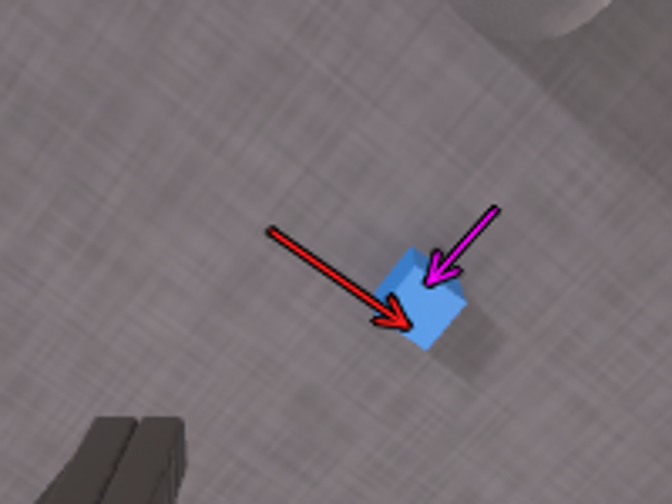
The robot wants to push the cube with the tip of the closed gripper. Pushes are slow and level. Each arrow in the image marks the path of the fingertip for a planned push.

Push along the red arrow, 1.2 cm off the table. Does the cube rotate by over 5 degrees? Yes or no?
Yes
